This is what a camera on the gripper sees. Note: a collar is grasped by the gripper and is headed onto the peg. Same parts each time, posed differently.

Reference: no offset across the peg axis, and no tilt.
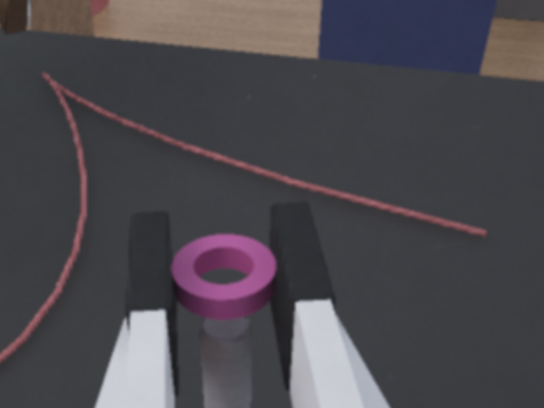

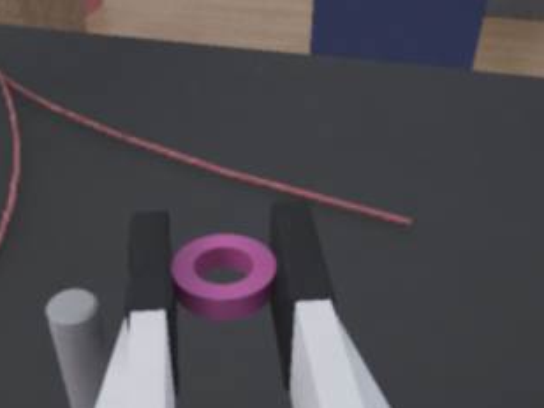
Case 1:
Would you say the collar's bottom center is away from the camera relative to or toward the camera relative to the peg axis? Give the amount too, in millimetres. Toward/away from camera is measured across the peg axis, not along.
Toward, 4 mm
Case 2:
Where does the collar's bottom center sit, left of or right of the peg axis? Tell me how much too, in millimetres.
Right, 25 mm
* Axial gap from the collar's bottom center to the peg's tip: 3 mm

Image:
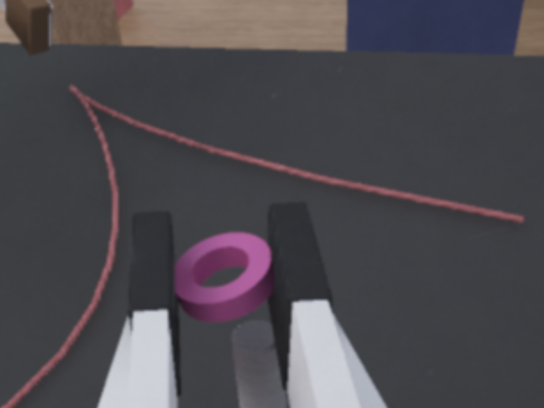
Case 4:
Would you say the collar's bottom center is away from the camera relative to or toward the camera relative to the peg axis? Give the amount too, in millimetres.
0 mm
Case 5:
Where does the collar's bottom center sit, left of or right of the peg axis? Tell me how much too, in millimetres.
Left, 4 mm
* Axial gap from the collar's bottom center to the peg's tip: 11 mm

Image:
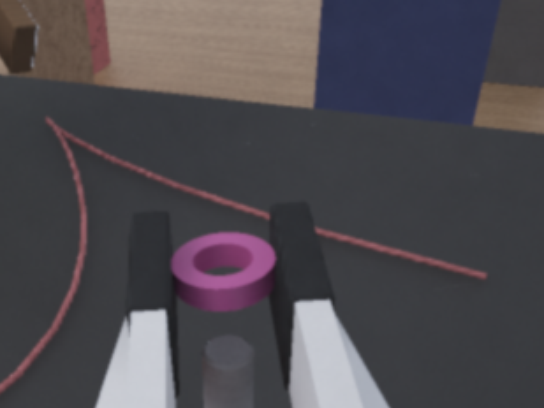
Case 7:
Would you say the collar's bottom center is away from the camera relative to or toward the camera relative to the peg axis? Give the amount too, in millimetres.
Away, 4 mm
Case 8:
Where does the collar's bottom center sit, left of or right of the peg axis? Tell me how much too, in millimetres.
0 mm
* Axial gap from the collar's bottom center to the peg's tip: 11 mm

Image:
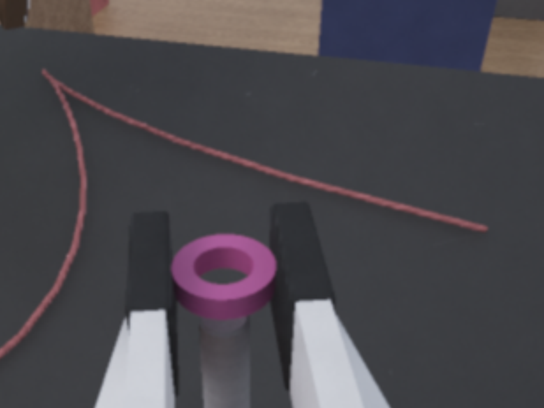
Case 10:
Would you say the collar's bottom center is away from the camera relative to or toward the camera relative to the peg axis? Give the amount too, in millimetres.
0 mm
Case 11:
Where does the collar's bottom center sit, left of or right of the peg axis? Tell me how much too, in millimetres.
0 mm
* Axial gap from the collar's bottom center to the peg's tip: 7 mm

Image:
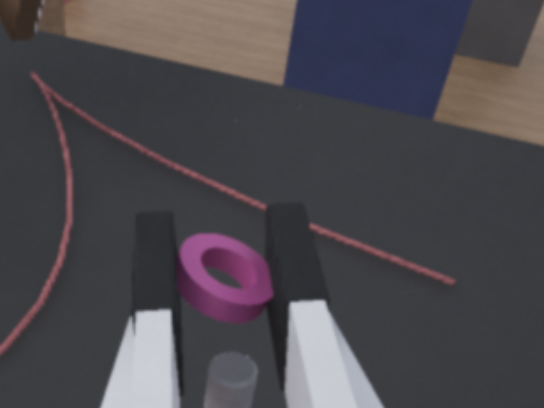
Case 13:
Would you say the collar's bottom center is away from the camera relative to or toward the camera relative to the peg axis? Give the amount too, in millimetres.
Away, 1 mm
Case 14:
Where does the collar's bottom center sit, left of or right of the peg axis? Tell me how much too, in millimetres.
Left, 4 mm
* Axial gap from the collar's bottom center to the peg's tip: 17 mm

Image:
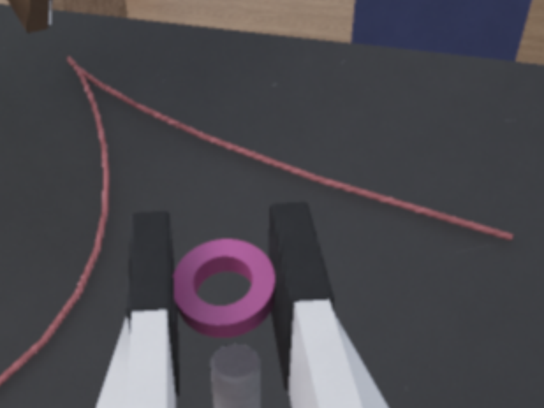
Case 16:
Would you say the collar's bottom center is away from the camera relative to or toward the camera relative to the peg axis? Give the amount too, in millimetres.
Away, 4 mm
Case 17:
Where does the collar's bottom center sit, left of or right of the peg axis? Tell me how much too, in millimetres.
Left, 1 mm
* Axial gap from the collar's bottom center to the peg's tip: 12 mm

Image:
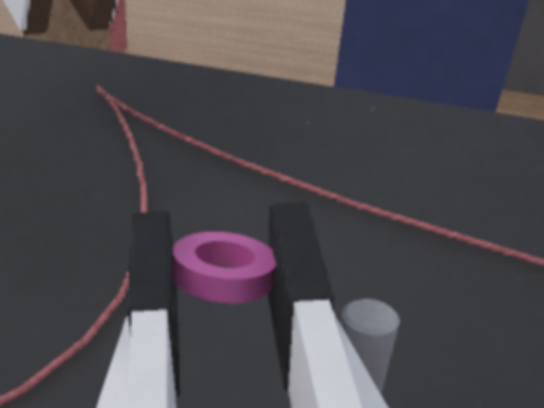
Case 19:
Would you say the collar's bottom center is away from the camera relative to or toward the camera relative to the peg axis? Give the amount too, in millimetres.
Away, 1 mm
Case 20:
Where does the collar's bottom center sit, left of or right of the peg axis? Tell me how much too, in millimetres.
Left, 24 mm
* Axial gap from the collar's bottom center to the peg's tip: 2 mm
